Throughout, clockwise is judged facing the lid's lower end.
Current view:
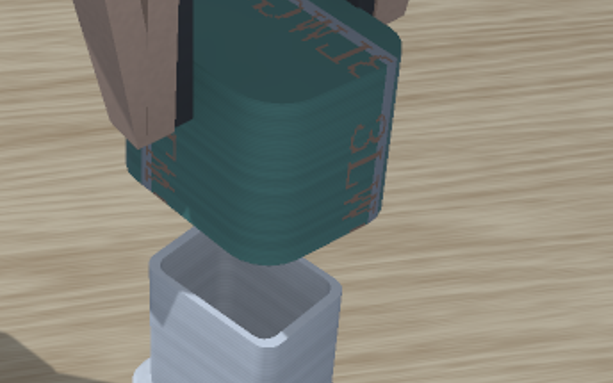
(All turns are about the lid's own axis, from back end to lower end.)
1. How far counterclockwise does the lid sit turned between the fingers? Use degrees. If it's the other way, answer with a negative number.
-3.0
